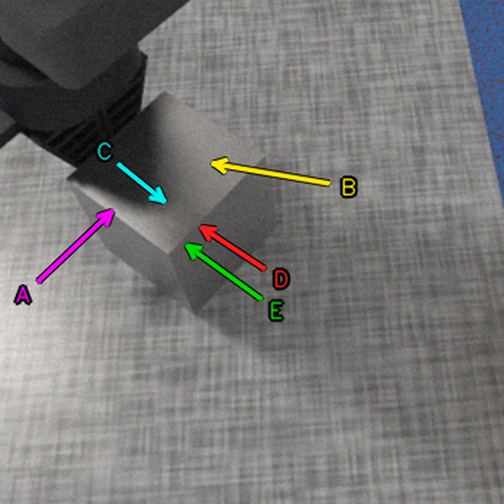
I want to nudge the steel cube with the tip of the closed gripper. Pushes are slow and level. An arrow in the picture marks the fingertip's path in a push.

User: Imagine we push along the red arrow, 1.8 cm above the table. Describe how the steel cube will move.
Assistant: It slides along with almost no turn.

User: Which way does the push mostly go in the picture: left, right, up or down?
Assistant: left

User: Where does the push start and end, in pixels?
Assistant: From [263, 268] to [202, 227]
